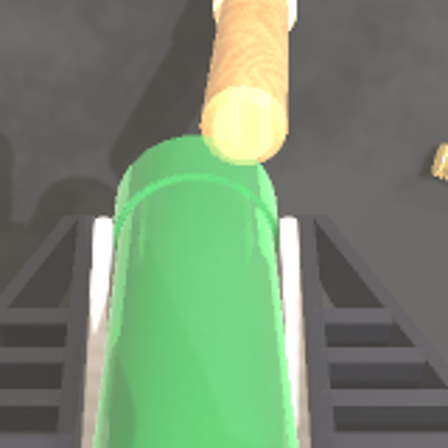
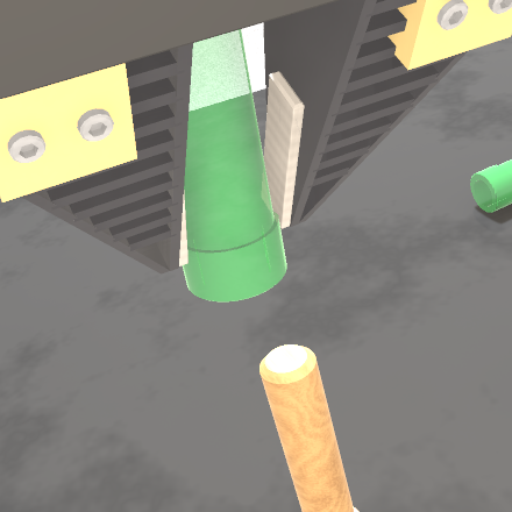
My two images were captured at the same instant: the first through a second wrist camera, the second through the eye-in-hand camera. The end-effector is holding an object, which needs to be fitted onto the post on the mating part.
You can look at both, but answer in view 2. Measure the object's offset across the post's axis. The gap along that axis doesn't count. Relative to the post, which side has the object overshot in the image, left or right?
Left

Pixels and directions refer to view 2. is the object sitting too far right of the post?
no

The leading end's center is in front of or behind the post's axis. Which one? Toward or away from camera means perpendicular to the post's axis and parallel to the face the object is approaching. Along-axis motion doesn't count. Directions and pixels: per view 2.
in front

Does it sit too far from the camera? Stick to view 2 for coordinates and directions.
No.

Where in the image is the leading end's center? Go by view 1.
(195, 207)

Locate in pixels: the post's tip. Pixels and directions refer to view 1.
(243, 131)

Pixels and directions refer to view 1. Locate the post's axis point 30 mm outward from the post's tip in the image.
(233, 235)

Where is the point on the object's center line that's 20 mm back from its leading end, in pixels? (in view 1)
(195, 294)

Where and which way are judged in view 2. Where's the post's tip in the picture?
(285, 358)

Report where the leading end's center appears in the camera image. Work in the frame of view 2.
(236, 274)

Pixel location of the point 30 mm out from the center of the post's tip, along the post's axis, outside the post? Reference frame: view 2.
(252, 237)

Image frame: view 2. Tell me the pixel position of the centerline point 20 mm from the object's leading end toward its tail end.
(216, 179)

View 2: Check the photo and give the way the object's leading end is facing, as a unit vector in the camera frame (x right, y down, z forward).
[0.18, 0.84, 0.51]

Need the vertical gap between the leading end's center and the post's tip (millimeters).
23.9 mm

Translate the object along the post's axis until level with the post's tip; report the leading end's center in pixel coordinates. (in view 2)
(264, 367)

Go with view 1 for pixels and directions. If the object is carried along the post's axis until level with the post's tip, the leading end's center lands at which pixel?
(208, 128)

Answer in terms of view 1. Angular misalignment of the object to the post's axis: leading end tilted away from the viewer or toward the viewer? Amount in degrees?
away, 1°
